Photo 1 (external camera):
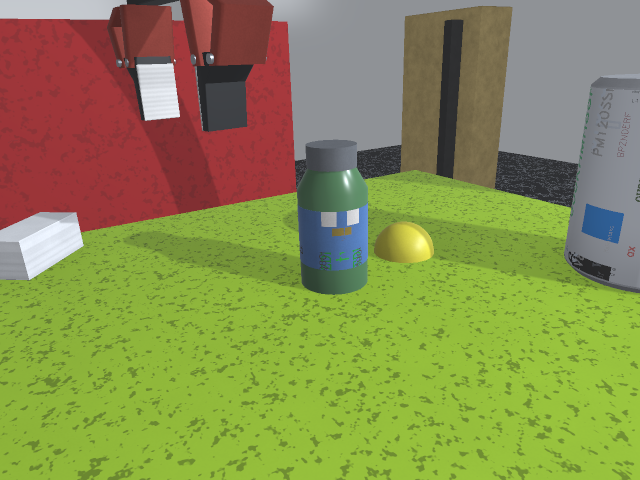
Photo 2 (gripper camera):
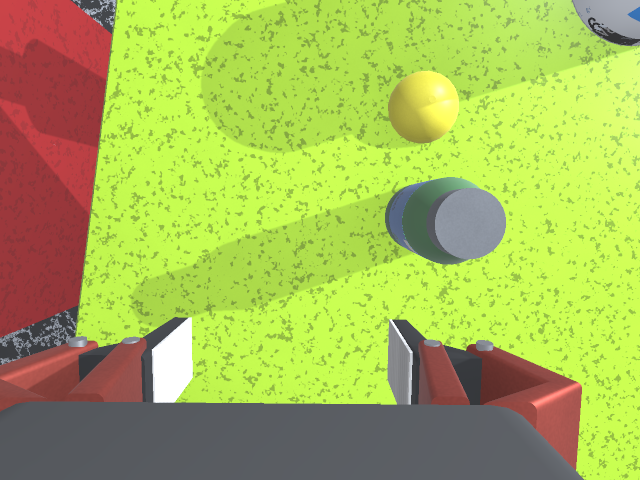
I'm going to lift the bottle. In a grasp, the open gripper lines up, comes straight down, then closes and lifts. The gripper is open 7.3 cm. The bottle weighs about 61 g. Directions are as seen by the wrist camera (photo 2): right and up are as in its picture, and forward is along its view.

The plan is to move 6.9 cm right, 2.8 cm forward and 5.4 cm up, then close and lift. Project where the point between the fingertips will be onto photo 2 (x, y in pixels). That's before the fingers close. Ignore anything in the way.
(449, 210)

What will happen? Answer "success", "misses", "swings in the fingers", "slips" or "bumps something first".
success

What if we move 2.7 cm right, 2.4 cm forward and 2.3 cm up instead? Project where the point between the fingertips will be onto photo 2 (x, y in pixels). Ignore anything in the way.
(356, 281)

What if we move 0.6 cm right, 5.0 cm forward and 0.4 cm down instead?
(309, 328)

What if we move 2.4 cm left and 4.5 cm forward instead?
(249, 322)

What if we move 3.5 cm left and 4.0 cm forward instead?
(223, 325)

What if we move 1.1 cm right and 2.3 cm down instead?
(318, 409)

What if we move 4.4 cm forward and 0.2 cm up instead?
(297, 319)

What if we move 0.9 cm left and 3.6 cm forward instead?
(276, 327)

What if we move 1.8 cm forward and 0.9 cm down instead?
(293, 358)
